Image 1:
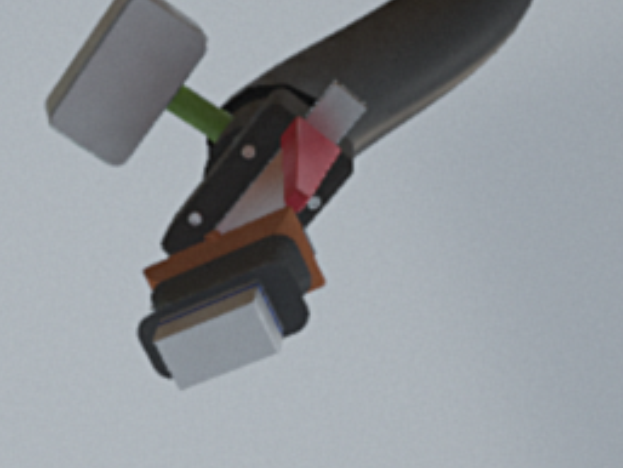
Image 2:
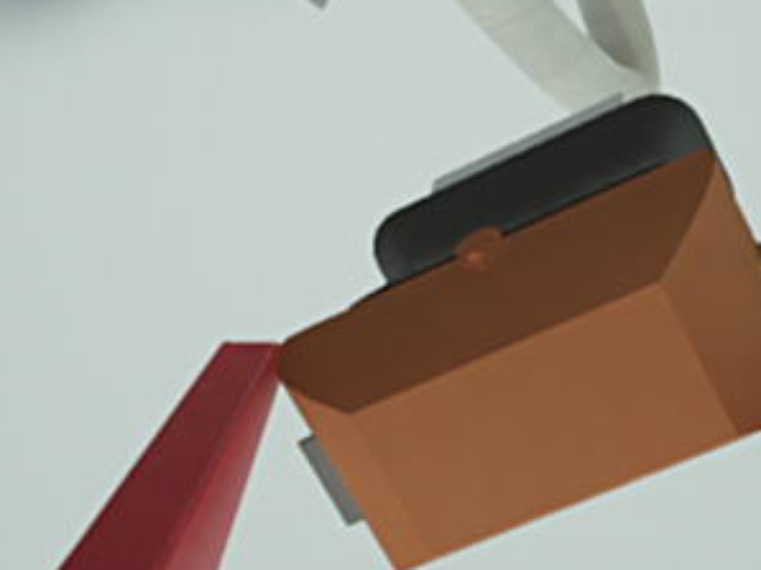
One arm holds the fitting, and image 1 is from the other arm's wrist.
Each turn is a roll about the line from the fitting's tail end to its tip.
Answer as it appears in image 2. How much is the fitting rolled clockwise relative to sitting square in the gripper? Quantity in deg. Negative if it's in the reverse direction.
-27
